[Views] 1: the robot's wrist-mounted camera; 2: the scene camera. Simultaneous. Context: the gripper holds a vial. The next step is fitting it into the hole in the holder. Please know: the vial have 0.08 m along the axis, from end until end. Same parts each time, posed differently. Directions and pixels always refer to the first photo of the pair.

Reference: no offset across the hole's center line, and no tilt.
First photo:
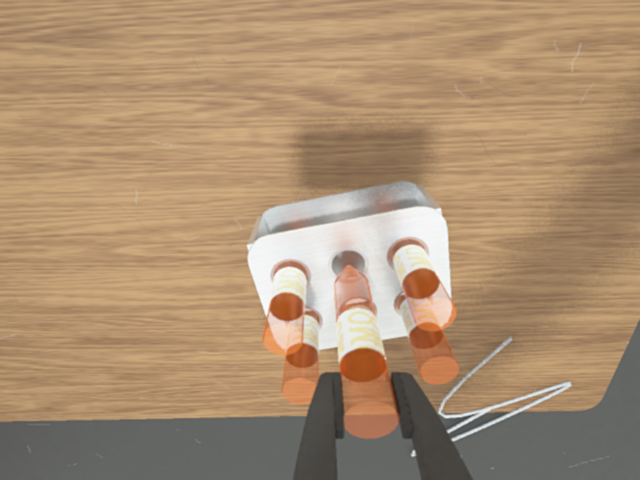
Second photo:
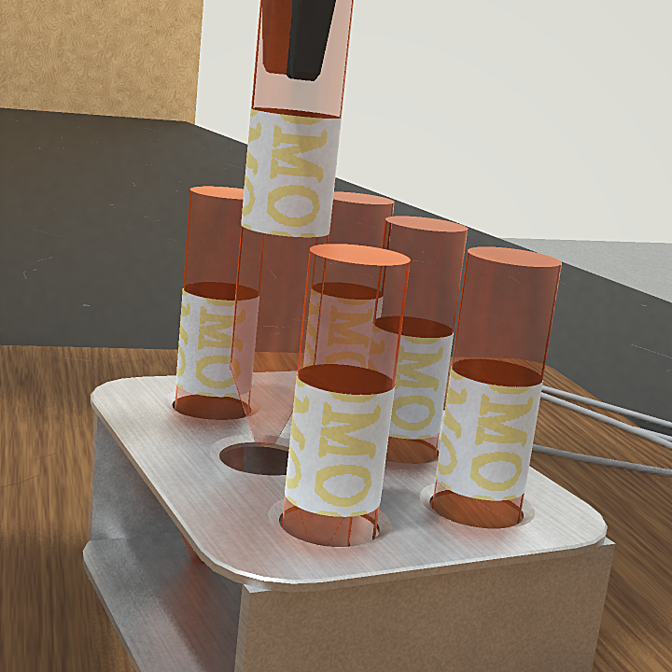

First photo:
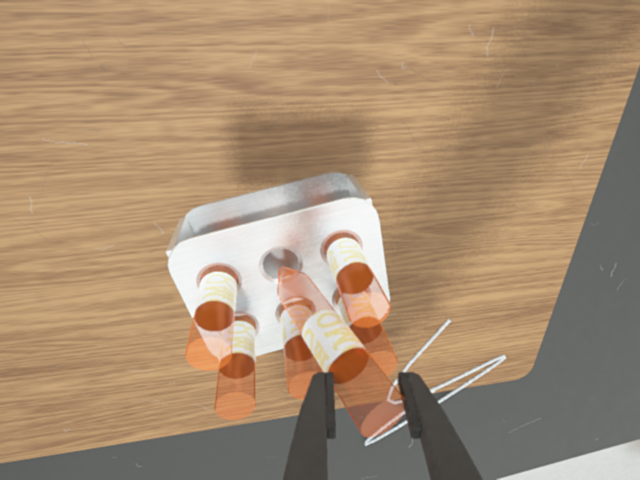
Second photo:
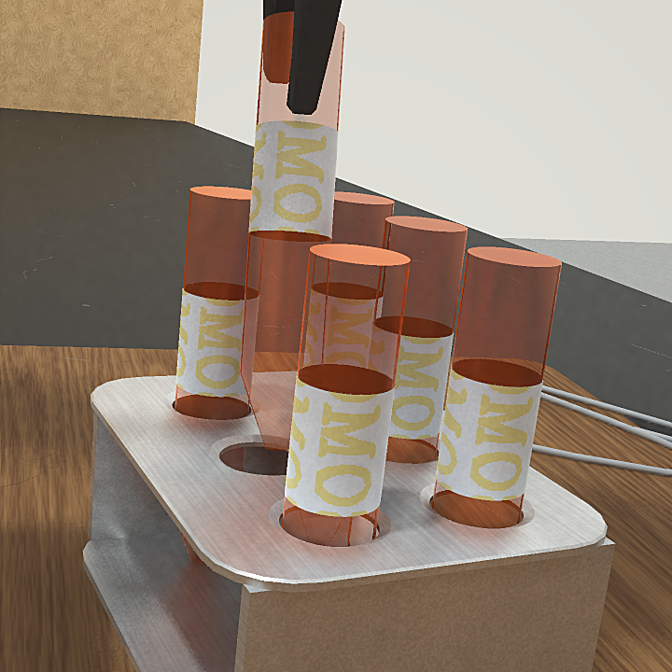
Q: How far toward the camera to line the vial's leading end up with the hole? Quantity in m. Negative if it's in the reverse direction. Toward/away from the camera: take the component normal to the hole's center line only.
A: 0.0023
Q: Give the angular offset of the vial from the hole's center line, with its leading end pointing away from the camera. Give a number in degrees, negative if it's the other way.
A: -3.1
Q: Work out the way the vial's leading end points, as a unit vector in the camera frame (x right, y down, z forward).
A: [-0.44, -0.45, 0.78]

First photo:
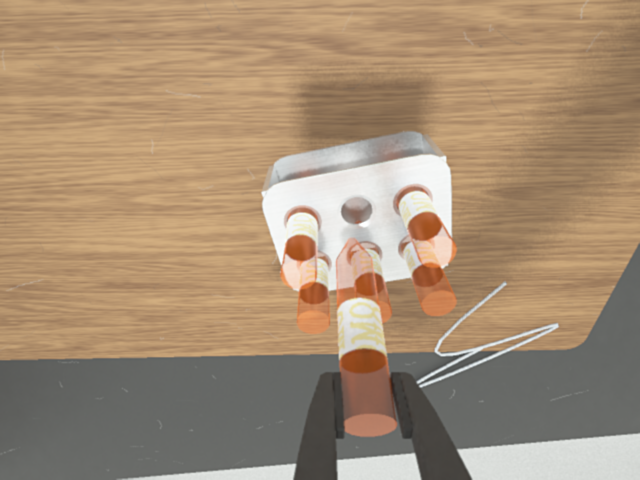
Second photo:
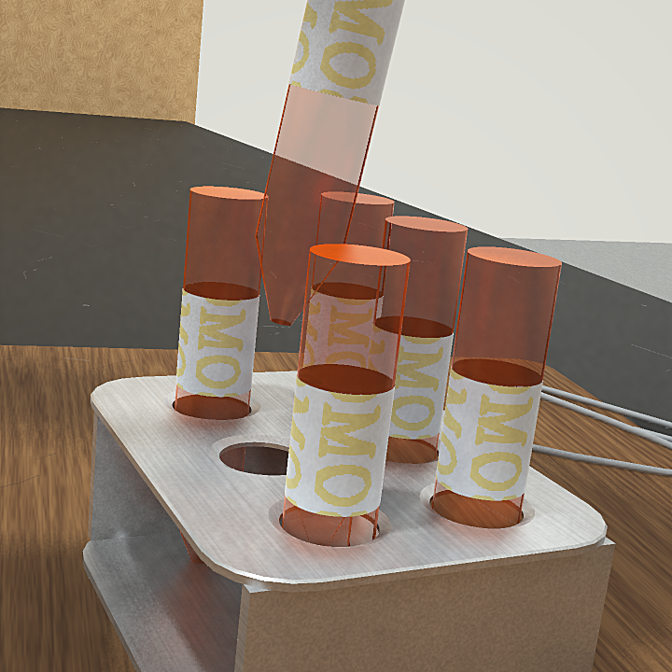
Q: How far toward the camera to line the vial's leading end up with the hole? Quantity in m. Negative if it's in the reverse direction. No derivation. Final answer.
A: -0.0011
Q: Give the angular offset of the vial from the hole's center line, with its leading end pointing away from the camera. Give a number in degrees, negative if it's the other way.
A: -7.2
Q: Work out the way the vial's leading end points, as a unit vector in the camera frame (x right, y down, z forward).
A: [0.01, -0.65, 0.76]
